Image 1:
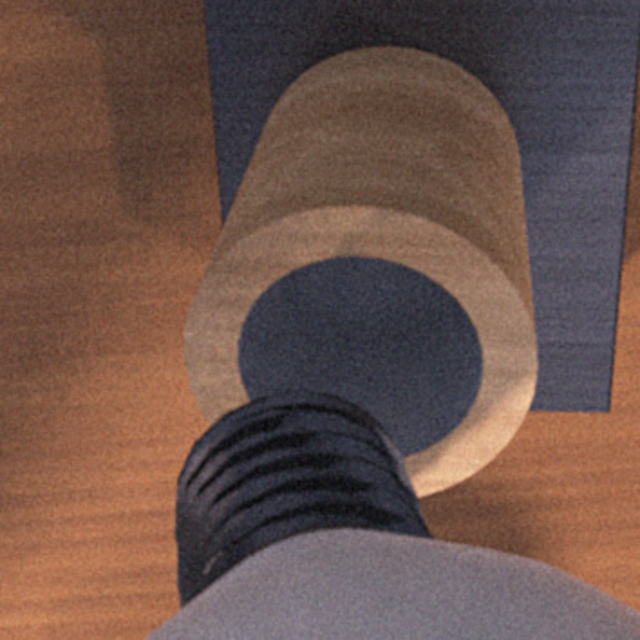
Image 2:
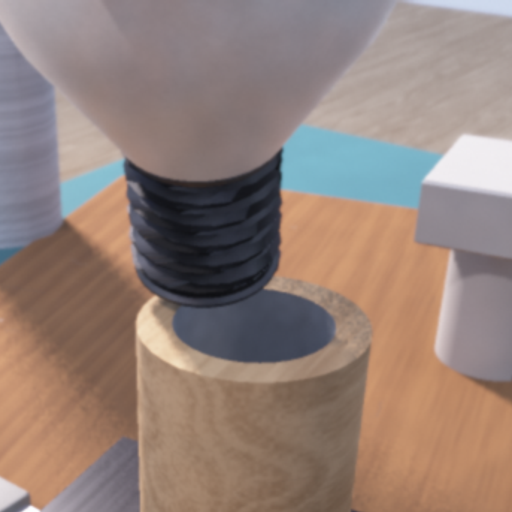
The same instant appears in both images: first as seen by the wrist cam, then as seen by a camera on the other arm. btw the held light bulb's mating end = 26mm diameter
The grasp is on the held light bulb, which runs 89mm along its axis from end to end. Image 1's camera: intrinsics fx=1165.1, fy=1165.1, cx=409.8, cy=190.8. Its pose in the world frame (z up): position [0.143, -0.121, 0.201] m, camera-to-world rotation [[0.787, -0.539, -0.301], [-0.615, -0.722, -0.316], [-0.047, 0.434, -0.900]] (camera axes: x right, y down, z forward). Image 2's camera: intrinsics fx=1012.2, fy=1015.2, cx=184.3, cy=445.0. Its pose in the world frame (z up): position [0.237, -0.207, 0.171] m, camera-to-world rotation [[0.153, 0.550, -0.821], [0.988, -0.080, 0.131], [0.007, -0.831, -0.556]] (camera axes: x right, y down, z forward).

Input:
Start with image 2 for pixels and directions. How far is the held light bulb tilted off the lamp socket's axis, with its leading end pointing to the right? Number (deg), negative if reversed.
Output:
2.1
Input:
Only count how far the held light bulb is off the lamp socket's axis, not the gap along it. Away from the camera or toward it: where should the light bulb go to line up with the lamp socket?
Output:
Toward it
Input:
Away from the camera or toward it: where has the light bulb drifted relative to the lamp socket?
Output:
Away from it
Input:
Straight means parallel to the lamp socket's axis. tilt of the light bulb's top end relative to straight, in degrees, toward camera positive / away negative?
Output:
+16.3°
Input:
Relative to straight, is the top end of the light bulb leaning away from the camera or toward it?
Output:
It leans 16.3 degrees toward the camera.
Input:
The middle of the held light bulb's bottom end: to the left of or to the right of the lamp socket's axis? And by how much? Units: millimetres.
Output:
left, 8 mm
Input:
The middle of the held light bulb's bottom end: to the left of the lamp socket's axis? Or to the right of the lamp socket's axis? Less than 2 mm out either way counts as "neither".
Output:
left
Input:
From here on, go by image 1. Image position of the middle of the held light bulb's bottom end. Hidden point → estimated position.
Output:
[289, 486]
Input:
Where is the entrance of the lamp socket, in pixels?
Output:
[359, 364]
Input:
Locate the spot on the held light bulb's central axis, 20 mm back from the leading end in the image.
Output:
[316, 605]
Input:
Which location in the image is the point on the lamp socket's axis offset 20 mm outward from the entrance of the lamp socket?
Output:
[341, 483]
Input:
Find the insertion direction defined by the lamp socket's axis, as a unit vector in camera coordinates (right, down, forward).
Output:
[0.05, -0.43, 0.90]
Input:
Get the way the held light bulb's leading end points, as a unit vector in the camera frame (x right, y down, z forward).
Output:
[-0.22, -0.34, 0.91]
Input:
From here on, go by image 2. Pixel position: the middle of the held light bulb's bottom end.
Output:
[206, 262]
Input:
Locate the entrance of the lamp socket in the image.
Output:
[253, 323]
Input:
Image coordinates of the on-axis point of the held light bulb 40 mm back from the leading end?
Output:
[198, 45]
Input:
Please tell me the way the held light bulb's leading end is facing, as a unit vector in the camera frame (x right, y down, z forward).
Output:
[0.04, 0.64, 0.77]
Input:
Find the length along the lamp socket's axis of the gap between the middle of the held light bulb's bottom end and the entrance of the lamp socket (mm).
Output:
5 mm
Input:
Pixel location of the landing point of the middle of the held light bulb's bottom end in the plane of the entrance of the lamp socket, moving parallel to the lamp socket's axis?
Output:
[205, 289]
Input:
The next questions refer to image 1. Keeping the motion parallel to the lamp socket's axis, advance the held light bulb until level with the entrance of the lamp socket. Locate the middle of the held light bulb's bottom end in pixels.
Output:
[296, 457]
